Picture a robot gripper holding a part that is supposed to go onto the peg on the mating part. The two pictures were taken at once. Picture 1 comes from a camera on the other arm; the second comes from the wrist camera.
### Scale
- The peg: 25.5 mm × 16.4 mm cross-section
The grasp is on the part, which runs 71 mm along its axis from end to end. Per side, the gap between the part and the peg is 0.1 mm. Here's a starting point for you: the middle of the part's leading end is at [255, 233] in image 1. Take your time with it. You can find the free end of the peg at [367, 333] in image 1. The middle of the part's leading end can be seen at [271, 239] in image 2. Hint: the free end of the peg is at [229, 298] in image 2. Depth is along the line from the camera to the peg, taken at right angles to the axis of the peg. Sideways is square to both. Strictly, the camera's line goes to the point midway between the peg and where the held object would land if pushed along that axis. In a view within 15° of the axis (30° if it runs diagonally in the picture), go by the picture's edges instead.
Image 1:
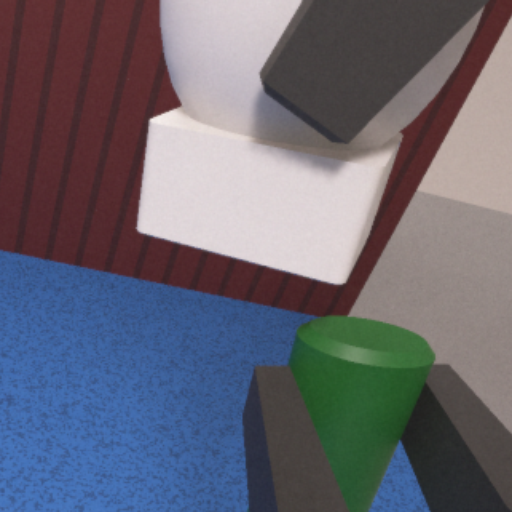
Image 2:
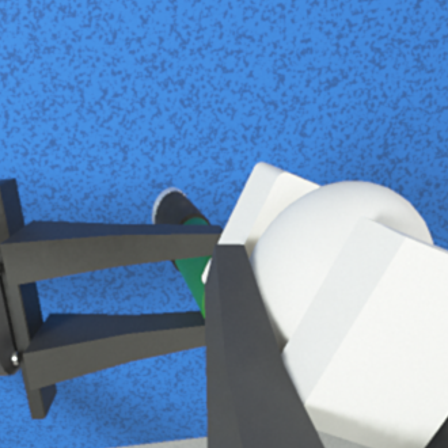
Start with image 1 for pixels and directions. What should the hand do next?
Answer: Twist the part 13° anticlockwise, as seen from its back end. Shift the part 24.4 mm to the right. Then push it straight on.
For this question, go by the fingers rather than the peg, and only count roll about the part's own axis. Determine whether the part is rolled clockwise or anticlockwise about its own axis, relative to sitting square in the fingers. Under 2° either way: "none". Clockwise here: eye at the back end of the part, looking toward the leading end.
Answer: clockwise
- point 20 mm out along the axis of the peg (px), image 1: [404, 230]
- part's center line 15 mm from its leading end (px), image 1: [274, 149]
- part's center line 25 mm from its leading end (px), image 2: [304, 268]
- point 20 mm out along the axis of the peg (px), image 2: [246, 322]
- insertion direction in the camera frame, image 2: [-0.03, -0.36, 0.93]
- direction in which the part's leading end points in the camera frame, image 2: [-0.04, -0.38, 0.92]
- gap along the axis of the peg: 14.7 mm
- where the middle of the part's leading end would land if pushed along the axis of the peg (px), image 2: [256, 228]
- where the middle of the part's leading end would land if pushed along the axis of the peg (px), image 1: [240, 304]
